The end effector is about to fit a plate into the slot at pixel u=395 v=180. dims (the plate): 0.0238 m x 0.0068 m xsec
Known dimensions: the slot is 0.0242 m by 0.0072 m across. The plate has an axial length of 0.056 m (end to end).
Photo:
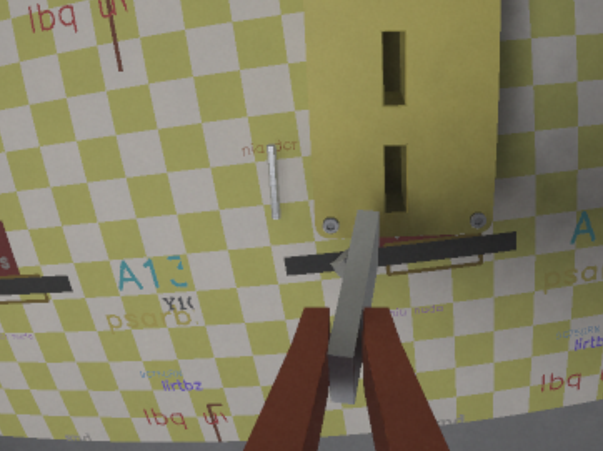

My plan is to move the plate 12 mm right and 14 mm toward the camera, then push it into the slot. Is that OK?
Not yet. Tilt the plate's tail end 11 degrees right and 17 degrees toward the camera, pivoting on its leading end. Then make that move, and push it straight in.
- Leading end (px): (368, 237)
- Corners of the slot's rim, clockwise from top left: (384, 146), (406, 145), (406, 212), (385, 213)
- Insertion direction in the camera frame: [0.00, -0.34, 0.94]
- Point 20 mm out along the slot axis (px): (400, 203)
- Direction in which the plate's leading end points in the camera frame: [0.15, -0.61, 0.77]
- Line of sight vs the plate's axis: 44 degrees
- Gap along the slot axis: 13 mm
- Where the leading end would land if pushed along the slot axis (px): (367, 221)
